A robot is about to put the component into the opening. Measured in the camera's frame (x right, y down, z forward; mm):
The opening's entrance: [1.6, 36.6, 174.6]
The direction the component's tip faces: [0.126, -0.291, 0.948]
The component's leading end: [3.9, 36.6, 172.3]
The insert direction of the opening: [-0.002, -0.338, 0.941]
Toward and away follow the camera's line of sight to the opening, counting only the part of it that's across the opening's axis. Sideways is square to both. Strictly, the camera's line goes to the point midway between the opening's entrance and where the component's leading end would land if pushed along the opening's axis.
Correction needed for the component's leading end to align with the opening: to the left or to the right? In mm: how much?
Left, 2 mm
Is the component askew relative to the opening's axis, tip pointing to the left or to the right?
Right
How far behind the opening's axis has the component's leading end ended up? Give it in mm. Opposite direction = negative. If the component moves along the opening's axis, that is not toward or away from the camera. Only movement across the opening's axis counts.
-1
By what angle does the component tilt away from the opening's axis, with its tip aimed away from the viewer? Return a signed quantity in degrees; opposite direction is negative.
+3
